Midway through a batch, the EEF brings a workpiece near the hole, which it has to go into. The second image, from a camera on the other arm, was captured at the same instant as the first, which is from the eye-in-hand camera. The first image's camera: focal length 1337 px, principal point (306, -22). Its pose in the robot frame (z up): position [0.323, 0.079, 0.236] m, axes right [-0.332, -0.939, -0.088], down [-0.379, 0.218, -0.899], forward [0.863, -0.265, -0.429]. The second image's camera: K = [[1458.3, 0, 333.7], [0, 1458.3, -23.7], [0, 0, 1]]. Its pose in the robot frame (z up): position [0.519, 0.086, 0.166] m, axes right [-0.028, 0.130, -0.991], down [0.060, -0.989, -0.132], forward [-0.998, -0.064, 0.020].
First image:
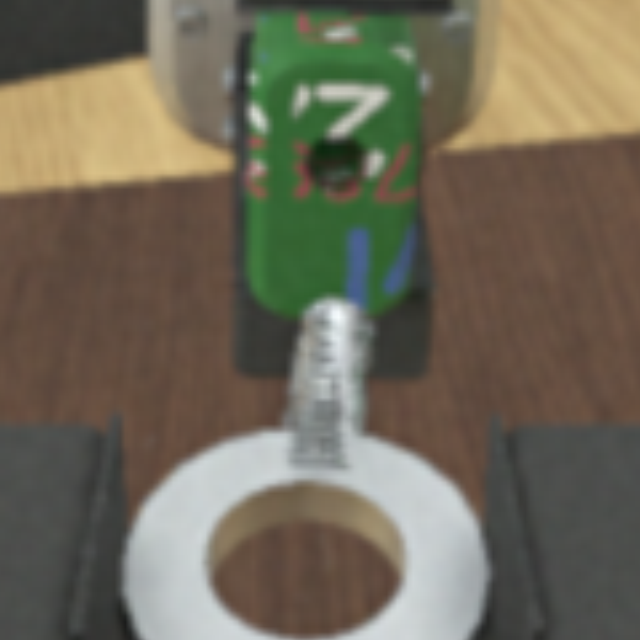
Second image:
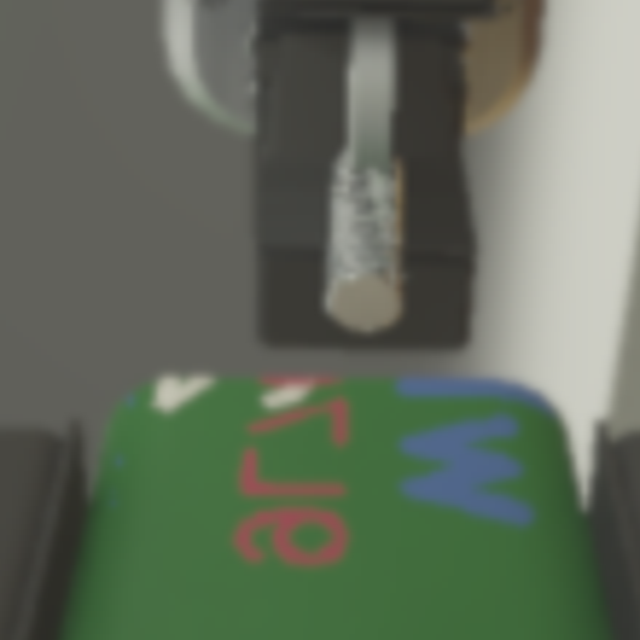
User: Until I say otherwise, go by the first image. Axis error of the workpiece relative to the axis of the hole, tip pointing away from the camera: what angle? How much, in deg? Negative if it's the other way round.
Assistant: -1.0

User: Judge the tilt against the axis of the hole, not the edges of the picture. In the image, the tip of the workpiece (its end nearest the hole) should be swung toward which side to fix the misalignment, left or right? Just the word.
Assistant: left

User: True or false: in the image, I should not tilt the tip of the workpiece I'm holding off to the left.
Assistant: False

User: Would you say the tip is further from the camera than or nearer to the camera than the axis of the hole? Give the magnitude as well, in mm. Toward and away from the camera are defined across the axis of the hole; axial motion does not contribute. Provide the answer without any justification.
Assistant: further, 5.4 mm

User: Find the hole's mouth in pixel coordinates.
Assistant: (337, 164)

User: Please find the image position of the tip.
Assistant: (336, 328)

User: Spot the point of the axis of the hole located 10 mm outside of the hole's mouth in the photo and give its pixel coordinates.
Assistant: (339, 222)

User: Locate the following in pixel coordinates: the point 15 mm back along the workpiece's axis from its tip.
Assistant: (320, 458)

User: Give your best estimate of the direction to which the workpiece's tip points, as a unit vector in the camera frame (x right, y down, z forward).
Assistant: [0.10, -0.39, 0.92]

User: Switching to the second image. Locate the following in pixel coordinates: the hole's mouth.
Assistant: (288, 463)

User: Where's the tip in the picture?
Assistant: (365, 303)

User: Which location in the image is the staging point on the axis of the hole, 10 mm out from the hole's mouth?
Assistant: (293, 368)

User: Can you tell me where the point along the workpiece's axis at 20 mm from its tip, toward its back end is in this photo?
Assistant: (367, 153)

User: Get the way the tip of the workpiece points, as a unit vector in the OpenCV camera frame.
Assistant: [-0.03, 0.48, -0.88]

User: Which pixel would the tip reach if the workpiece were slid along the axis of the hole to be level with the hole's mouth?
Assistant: (369, 461)

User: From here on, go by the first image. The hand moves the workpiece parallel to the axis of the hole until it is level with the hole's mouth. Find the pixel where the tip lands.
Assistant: (332, 214)

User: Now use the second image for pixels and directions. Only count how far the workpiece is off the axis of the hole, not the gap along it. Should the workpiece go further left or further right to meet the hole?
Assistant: left

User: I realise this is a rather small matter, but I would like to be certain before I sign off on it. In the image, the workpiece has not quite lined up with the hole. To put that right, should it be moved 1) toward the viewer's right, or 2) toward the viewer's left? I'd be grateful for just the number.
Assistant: 2
